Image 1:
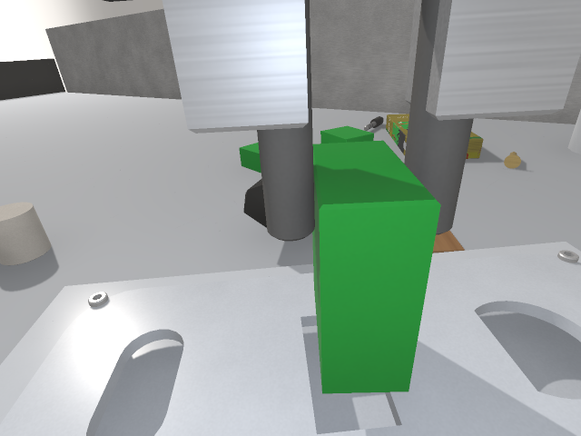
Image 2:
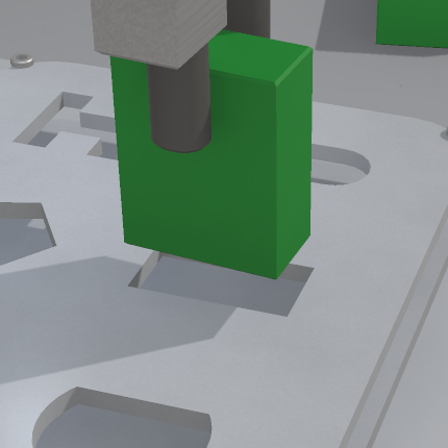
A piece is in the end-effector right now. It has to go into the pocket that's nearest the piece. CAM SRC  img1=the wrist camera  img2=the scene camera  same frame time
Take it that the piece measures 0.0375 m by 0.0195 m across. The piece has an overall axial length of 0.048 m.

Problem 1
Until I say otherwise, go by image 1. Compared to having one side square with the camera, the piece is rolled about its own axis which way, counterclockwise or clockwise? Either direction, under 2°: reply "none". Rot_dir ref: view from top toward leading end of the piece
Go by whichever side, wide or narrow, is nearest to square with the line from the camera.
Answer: counterclockwise

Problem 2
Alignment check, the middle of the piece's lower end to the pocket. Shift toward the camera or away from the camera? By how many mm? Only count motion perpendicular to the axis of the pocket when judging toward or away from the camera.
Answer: toward, 1 mm

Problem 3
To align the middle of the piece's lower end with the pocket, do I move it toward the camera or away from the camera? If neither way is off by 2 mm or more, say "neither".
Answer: neither

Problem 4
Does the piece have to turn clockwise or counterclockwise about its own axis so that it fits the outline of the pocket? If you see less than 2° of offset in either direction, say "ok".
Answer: counterclockwise

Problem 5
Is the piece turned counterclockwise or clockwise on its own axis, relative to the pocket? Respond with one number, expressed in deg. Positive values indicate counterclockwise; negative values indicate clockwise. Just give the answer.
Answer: -5

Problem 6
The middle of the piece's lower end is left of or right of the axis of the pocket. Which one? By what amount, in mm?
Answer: right, 2 mm

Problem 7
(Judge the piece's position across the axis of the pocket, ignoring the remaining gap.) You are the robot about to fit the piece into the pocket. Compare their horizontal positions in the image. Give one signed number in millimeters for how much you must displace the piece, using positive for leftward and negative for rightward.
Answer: +2 mm
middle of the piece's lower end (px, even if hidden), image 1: (352, 331)
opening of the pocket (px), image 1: (342, 361)
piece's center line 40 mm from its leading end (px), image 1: (358, 200)
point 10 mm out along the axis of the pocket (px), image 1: (343, 337)
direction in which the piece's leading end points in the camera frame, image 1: [0.06, 0.88, 0.47]
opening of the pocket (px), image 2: (222, 276)
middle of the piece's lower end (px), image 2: (218, 241)
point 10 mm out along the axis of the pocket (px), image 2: (221, 241)
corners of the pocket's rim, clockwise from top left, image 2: (161, 239), (314, 267), (287, 316), (127, 286)
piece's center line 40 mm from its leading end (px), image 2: (213, 82)
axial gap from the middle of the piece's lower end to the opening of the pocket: 12 mm
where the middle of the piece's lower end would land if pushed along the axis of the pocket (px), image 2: (219, 283)
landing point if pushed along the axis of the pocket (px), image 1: (351, 359)
